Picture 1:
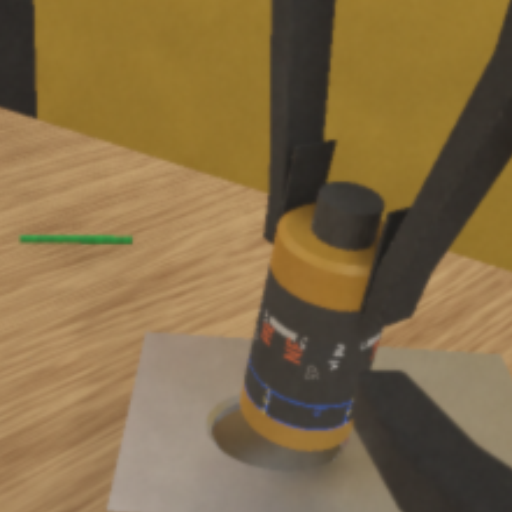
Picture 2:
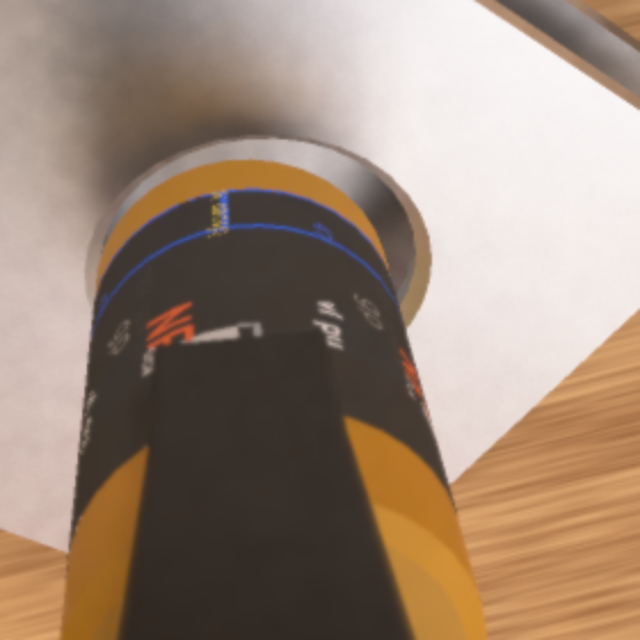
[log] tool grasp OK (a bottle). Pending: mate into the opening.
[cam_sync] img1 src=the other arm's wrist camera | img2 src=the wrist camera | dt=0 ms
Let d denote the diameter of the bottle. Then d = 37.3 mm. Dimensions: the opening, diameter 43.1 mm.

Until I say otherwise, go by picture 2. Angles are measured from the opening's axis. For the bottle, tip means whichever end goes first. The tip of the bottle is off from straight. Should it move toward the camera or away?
toward

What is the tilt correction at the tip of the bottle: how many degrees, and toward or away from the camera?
12° toward the camera

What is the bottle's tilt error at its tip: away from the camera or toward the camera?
The tip is off by 12° away from the camera.

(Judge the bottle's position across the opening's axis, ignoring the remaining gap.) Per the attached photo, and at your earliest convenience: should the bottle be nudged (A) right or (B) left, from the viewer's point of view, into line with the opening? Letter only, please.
A

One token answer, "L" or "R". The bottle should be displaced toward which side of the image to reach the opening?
R

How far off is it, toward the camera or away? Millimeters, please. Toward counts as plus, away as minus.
+5.7 mm
